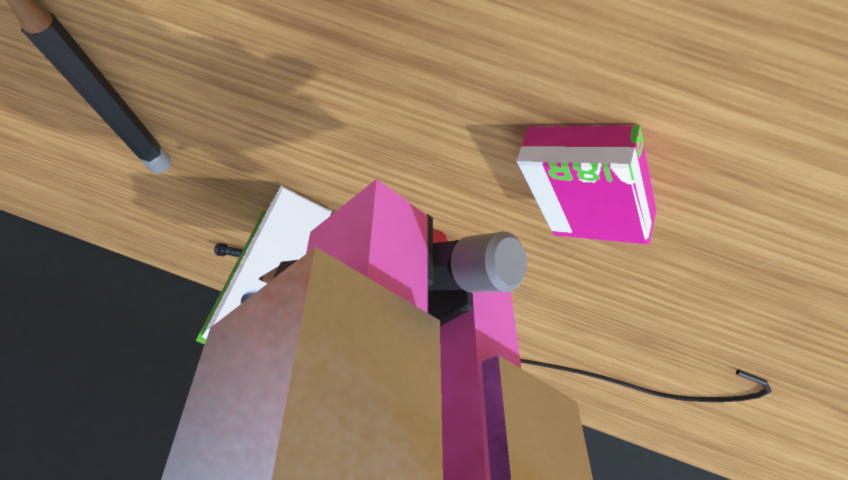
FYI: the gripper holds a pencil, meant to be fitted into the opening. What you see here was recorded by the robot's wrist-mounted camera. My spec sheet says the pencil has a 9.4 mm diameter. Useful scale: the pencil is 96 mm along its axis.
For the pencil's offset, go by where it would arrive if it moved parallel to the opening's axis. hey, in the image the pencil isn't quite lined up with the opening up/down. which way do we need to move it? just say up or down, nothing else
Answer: down
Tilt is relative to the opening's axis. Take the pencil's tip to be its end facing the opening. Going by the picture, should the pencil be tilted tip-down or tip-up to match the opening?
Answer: tip-down
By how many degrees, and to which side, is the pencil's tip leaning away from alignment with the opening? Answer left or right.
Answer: 16 degrees, left
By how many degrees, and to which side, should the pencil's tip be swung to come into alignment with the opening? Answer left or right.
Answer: 16 degrees, right
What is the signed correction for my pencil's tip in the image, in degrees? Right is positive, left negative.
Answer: 16°
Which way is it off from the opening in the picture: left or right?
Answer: Left
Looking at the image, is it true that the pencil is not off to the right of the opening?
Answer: Yes
